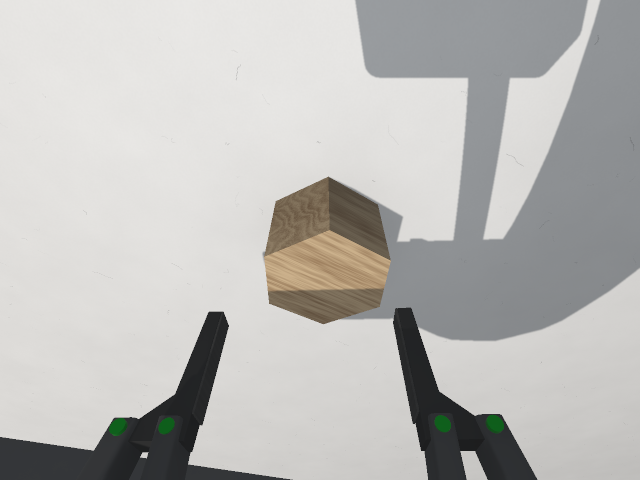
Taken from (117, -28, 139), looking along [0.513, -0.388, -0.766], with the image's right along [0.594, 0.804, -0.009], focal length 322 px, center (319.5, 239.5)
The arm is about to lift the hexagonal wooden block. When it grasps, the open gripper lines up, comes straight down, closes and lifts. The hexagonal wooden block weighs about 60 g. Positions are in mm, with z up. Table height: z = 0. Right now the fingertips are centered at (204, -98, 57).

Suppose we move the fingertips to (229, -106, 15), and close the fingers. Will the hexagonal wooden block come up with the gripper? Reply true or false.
false
